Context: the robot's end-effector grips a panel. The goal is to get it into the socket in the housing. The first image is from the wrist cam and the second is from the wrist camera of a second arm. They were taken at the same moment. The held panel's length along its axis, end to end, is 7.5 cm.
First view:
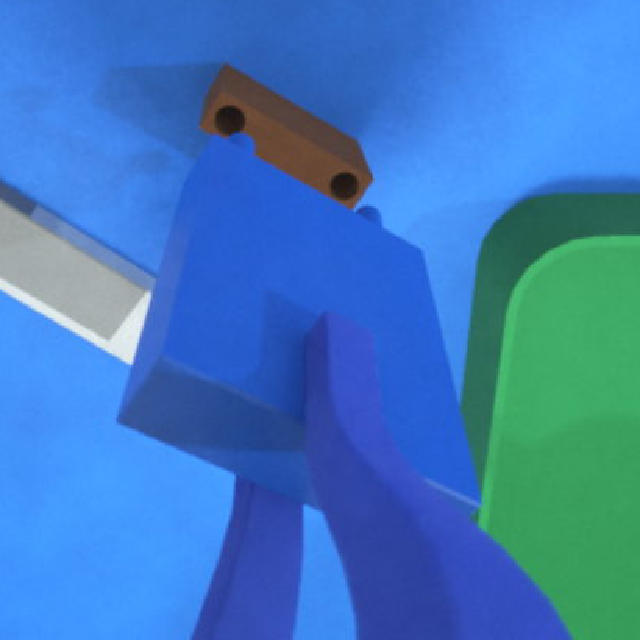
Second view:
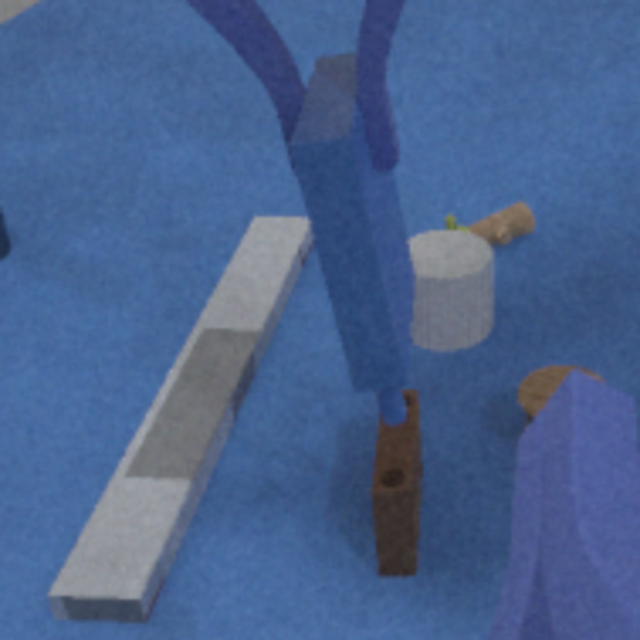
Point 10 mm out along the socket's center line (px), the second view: [393, 406]
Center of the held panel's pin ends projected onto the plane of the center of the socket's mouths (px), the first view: [299, 151]
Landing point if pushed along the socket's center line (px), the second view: [403, 442]
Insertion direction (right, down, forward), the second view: [-0.03, 0.85, 0.52]
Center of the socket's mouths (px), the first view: [288, 154]
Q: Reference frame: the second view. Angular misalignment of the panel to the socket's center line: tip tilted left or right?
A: Right
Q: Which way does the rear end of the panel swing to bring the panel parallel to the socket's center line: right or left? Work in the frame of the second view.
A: Right
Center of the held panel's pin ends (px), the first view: [305, 182]
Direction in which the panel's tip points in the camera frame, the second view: [0.10, 0.84, 0.53]
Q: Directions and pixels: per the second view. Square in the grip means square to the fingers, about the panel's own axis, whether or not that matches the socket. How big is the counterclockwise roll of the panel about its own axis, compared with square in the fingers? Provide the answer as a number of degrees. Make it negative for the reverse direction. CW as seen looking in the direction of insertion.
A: 0
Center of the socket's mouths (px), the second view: [396, 437]
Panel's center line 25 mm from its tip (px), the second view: [378, 294]
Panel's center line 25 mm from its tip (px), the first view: [305, 247]
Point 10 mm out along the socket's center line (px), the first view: [290, 169]
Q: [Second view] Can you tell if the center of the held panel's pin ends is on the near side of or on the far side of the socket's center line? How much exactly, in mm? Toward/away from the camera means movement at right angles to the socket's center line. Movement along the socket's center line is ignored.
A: 1.9 mm to the near side
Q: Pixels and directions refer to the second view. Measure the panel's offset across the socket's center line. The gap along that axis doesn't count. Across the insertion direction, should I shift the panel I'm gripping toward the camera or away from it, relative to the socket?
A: I should shift it away from the camera.
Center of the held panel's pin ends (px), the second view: [398, 379]
